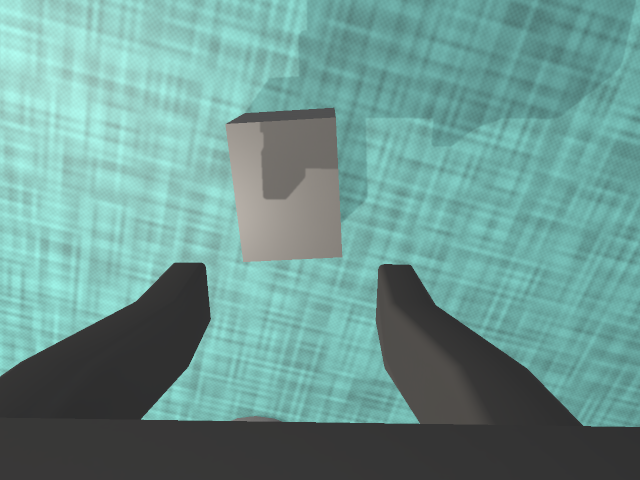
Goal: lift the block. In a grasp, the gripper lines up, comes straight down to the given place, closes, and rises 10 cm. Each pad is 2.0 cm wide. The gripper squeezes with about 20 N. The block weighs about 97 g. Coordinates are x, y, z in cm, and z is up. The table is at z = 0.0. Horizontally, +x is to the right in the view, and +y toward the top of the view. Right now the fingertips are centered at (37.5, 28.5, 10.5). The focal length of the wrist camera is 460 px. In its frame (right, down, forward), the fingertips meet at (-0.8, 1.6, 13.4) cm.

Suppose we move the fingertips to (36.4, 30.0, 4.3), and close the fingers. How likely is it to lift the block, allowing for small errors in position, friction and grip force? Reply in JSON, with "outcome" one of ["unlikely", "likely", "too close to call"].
{"outcome": "too close to call"}
